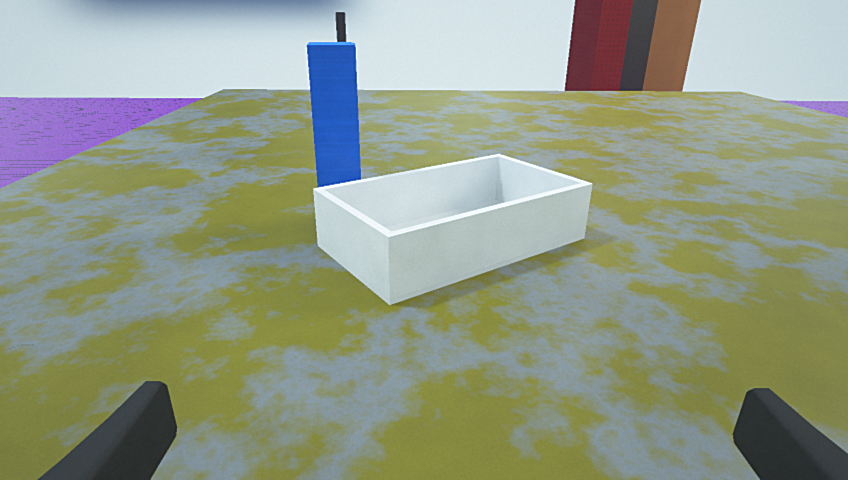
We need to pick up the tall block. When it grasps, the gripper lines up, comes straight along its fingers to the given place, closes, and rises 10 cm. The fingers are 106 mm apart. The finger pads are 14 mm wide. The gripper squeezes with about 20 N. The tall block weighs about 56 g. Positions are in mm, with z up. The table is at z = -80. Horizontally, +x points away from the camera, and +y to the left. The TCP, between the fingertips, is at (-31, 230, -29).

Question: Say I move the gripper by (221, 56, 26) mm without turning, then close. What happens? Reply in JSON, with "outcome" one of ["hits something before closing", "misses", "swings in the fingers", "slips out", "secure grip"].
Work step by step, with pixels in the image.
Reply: Open fingertips: (238, 90) and (428, 92)
Their height above the table: 77 mm
Way in: clear.
The fingers overlap it by 18 mm from their tips.
Width at the pads: 26 mm
Once gripped, the pads press on it head-on.
Weight: about 56 g
Center of mass: (337, 139)
The pads can hold that.
Answer: {"outcome": "secure grip"}
